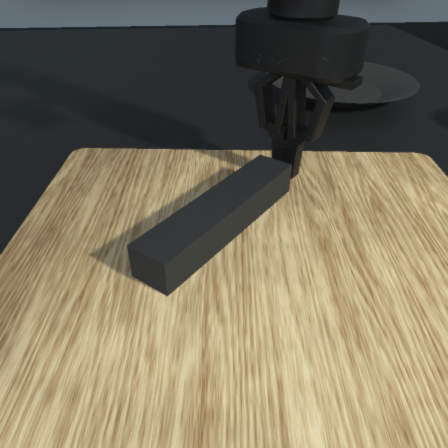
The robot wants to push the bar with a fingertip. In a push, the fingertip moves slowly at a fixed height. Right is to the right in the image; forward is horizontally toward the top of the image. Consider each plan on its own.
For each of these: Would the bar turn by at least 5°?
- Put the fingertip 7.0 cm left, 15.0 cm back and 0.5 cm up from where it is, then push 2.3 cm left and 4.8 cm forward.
Yes
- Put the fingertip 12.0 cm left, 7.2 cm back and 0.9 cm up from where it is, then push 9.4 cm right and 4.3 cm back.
Yes
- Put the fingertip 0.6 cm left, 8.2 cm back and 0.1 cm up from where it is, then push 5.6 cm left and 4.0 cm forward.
Yes
